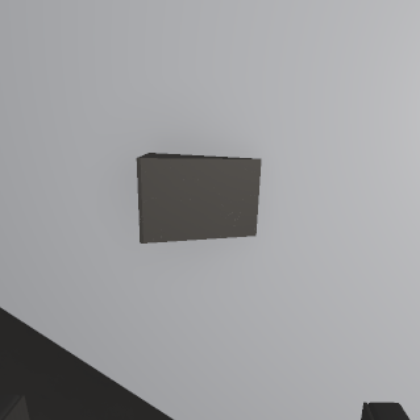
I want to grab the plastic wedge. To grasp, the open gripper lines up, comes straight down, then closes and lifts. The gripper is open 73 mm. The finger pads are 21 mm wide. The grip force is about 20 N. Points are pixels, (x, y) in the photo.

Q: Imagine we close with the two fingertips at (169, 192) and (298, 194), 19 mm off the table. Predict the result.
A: A finger hits the plastic wedge on the way in.
